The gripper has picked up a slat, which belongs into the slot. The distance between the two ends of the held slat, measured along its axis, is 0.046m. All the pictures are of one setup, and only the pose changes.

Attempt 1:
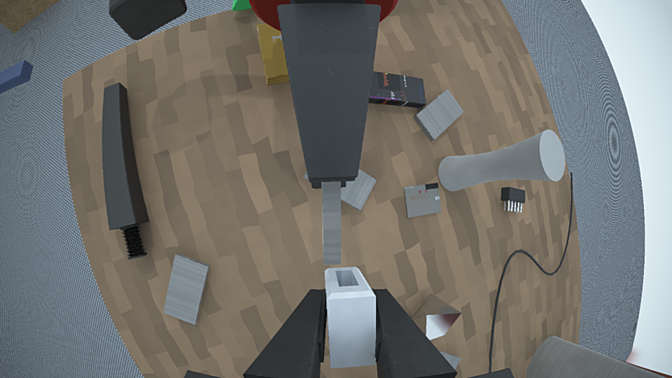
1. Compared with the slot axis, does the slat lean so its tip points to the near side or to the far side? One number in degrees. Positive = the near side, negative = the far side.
-15

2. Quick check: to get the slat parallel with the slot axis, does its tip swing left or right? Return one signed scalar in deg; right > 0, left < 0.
2

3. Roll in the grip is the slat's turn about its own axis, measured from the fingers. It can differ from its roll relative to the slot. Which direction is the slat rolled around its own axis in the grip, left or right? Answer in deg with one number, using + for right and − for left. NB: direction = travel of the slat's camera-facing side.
0

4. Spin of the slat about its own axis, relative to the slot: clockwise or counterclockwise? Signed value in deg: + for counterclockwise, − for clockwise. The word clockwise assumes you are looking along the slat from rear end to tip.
0

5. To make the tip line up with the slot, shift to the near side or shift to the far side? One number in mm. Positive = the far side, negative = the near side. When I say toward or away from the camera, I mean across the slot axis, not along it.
6.2

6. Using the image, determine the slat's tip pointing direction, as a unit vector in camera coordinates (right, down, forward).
[0.00, 0.98, 0.20]

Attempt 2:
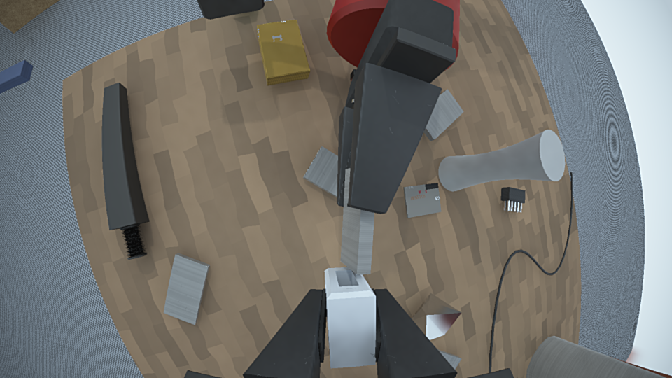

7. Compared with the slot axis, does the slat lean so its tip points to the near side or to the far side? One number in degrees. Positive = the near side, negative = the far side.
-1

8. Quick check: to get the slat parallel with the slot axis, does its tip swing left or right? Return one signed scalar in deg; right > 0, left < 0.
5

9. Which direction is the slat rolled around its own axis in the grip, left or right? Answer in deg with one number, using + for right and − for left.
8

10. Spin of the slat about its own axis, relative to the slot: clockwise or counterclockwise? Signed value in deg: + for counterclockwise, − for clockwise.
12

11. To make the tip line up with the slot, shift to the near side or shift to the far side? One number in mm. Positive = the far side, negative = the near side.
-8.2

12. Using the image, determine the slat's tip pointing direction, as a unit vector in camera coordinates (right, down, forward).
[-0.05, 1.00, -0.03]

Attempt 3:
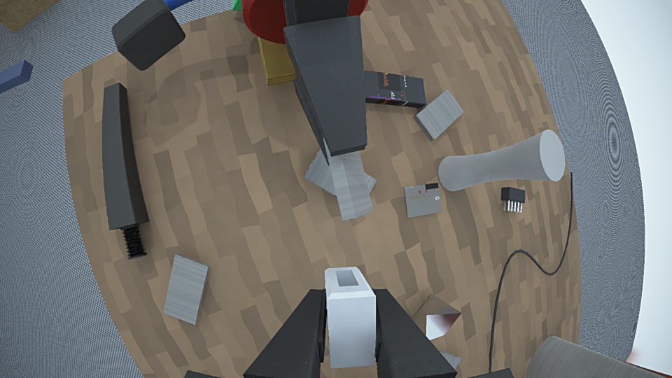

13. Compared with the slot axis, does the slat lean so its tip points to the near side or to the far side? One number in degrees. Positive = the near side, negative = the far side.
-1

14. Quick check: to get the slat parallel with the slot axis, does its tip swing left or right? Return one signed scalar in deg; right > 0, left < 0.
-11

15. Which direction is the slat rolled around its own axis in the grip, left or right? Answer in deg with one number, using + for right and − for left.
-28

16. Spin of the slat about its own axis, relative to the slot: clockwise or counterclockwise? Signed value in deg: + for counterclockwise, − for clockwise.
-28

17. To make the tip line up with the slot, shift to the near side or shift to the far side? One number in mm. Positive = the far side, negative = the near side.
-8.2

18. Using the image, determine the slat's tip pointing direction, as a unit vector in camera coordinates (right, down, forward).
[0.23, 0.97, -0.04]

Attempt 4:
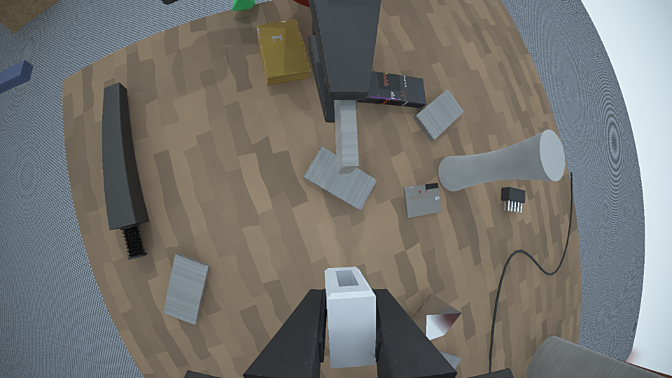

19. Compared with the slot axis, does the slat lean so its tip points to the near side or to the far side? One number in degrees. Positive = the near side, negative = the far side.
0

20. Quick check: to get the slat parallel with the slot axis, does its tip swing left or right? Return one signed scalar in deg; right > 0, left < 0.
0

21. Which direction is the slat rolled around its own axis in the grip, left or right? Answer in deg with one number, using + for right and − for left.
0

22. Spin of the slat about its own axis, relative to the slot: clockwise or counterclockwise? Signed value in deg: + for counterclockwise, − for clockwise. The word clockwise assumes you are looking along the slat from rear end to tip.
2

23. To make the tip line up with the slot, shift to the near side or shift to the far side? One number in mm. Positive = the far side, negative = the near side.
0.6

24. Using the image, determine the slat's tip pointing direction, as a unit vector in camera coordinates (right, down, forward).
[0.04, 1.00, -0.06]

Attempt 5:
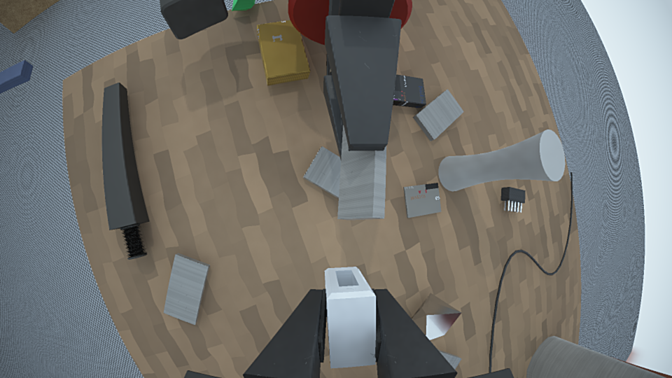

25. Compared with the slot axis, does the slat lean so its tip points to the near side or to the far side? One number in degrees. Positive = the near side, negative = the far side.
7

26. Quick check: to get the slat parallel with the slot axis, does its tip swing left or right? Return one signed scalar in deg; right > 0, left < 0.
5

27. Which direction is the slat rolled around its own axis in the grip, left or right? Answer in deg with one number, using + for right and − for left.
30

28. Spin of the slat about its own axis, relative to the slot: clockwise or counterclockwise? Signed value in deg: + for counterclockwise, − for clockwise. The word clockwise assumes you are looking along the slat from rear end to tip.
29

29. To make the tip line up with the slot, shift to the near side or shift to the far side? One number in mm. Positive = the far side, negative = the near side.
-0.4

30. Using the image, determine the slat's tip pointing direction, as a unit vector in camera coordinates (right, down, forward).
[-0.06, 0.98, -0.17]

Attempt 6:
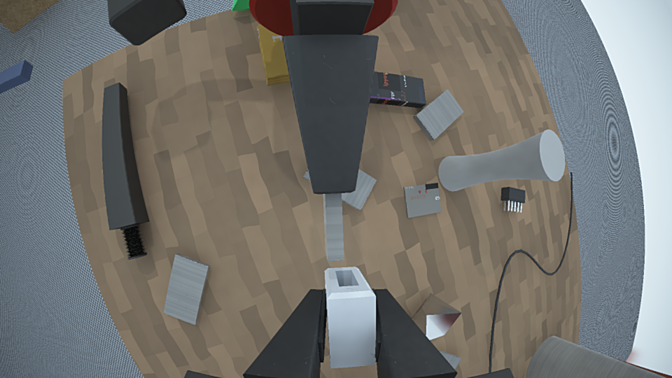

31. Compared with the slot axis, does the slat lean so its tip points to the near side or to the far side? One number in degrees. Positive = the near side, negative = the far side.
1

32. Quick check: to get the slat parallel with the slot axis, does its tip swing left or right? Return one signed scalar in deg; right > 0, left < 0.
0

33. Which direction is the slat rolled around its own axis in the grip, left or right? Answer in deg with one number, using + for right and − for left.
0

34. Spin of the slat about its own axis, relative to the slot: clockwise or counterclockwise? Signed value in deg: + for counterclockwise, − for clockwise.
1

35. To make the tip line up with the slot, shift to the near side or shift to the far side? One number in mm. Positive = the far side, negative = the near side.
3.5

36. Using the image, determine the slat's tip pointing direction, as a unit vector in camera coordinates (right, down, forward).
[0.04, 1.00, -0.07]

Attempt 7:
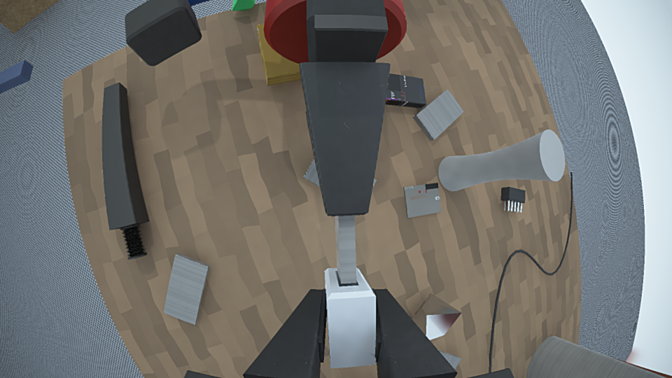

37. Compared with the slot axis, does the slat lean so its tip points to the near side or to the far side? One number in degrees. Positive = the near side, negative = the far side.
0

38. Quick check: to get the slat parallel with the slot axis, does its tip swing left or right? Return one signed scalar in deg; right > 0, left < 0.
0

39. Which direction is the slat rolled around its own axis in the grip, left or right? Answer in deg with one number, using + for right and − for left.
0

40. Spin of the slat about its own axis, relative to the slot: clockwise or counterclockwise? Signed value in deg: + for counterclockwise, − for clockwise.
0

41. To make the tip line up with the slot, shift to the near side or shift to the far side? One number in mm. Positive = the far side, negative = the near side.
0.0

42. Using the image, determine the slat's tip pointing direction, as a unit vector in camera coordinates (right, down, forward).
[0.04, 1.00, -0.06]

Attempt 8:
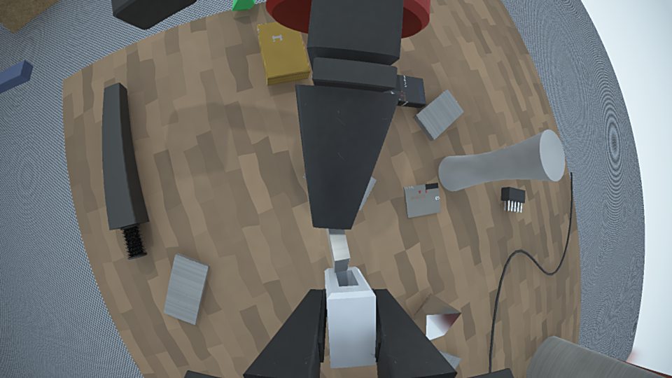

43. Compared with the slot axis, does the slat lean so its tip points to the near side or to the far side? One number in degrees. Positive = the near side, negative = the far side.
24

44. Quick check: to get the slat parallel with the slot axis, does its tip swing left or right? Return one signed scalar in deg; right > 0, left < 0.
-9

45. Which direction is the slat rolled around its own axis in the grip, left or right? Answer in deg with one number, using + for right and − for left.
7

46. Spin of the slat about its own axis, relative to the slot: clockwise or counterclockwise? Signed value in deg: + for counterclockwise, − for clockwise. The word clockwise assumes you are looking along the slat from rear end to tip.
0

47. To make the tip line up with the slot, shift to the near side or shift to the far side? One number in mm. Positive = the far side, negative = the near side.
2.3

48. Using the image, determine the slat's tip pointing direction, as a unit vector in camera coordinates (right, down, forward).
[0.19, 0.87, -0.46]
